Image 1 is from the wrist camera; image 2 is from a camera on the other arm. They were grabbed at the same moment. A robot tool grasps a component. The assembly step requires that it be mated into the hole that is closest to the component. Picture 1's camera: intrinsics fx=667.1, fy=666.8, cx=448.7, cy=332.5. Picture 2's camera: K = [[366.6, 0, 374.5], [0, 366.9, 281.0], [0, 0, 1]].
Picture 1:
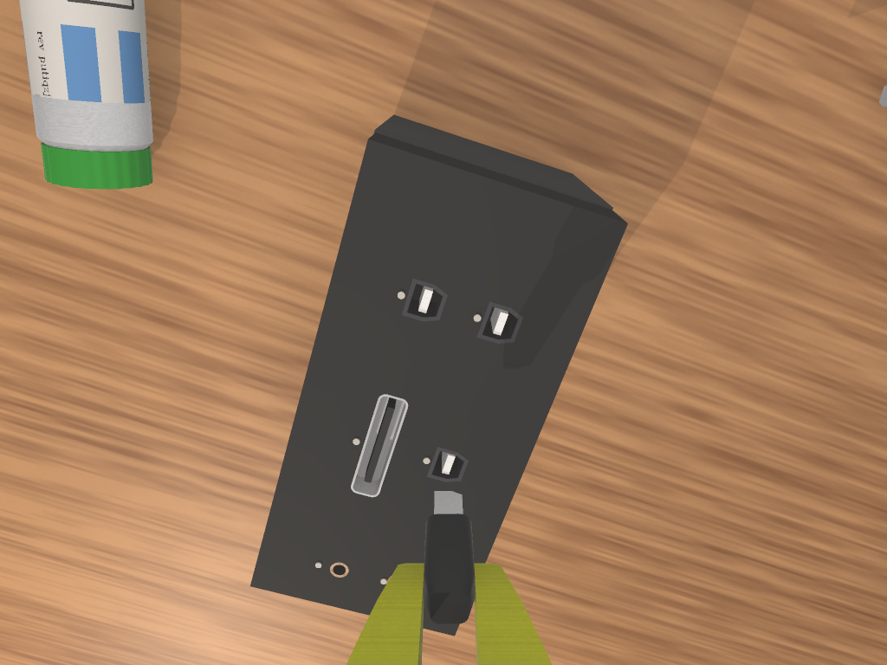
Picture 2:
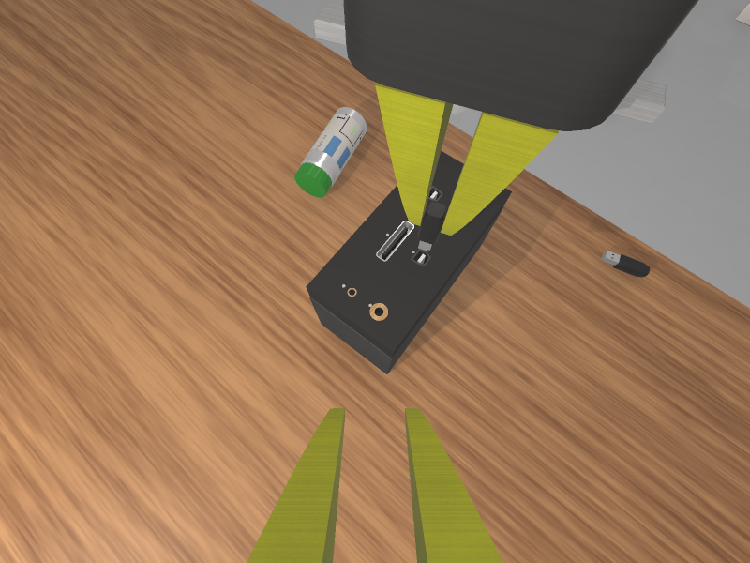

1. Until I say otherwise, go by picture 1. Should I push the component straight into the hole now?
No. Turn the component 18° clockwise, as seen from its back end. Then slide it straight in.
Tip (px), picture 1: (448, 503)
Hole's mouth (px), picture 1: (448, 466)
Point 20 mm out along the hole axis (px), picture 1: (448, 508)
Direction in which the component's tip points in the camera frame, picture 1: [-0.01, -0.36, 0.93]
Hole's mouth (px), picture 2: (421, 257)
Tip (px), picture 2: (425, 244)
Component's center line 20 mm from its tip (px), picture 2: (430, 227)
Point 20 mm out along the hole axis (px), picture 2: (426, 243)
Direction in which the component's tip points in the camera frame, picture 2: [-0.02, 0.38, 0.92]
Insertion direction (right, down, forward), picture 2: [-0.01, 0.38, 0.92]
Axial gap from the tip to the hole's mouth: 18 mm
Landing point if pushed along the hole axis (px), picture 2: (421, 257)
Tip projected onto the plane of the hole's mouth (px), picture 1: (448, 466)
